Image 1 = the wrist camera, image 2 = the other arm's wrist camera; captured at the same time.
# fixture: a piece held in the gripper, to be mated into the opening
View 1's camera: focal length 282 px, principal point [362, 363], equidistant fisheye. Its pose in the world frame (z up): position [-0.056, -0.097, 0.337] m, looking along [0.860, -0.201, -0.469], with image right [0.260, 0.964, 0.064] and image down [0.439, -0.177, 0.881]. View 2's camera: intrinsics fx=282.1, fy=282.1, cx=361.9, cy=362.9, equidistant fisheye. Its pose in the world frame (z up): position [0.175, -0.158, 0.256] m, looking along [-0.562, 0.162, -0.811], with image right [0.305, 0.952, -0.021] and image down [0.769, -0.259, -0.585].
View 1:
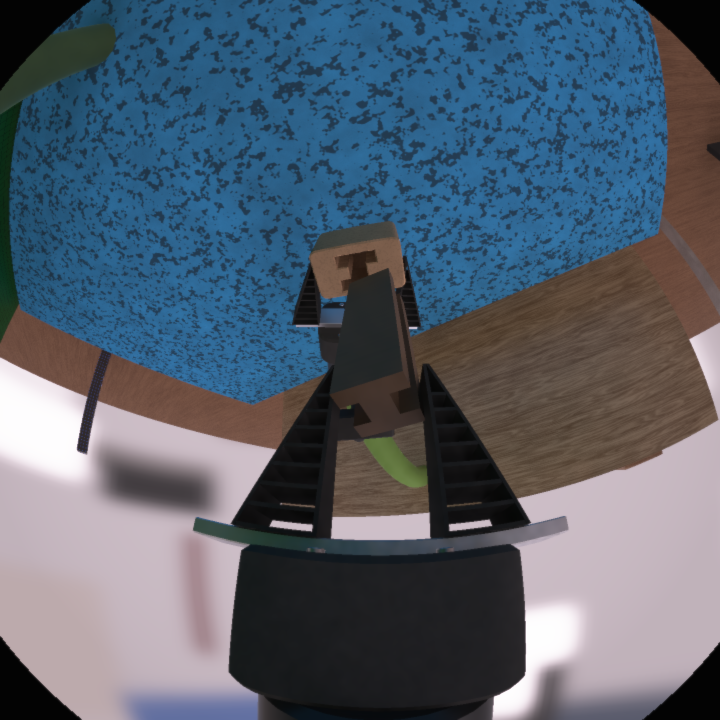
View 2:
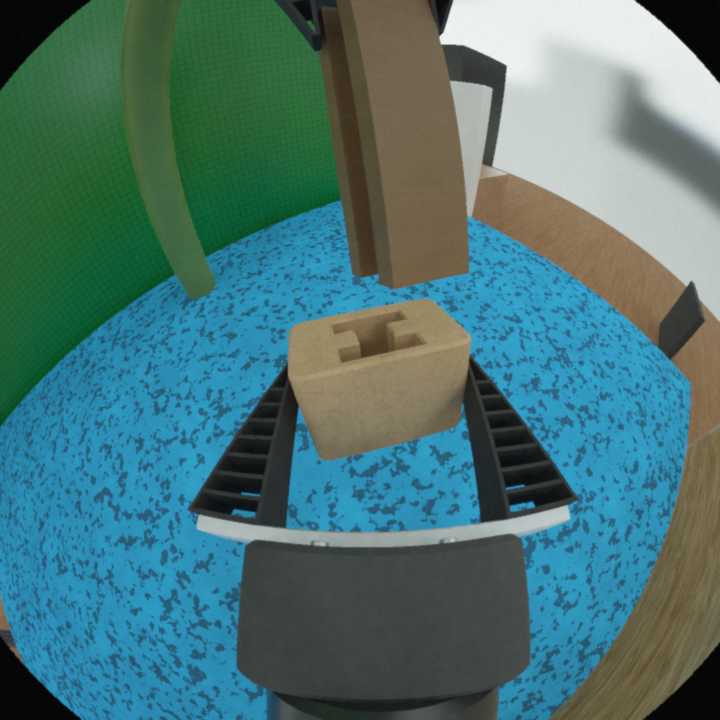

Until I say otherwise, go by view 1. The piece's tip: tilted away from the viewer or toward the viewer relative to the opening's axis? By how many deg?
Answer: away, 5°

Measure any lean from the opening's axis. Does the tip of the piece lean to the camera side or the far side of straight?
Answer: It leans to the far side, by 5°.

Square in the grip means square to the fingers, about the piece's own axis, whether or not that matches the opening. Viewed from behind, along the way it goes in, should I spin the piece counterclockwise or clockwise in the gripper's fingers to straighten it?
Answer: clockwise

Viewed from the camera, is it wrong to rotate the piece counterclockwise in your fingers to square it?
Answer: Yes

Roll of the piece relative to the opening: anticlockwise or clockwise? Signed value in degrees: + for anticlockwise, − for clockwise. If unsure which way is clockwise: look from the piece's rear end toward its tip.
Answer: 14

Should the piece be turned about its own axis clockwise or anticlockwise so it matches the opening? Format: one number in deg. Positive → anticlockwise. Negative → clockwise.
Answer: -14

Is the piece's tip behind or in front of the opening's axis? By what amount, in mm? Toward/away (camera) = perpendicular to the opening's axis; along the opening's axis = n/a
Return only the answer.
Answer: behind, 5 mm

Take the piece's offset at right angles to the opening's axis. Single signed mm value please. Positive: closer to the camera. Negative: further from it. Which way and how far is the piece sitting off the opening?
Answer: -5

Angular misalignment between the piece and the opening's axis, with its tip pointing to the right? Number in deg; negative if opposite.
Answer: 1
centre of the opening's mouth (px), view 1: [358, 271]
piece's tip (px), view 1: [377, 293]
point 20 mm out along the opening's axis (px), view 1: [357, 282]
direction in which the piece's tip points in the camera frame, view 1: [0.03, -0.62, 0.79]
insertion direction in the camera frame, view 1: [0.02, -0.69, 0.72]
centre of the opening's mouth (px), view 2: [373, 331]
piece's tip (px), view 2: [408, 272]
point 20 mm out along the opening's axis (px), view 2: [368, 287]
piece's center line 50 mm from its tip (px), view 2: [392, 135]
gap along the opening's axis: 26 mm
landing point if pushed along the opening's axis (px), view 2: [411, 334]
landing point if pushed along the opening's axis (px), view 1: [376, 277]

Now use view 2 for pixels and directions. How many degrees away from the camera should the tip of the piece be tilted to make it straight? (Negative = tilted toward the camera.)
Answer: 5°

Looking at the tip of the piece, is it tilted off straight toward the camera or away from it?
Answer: Toward
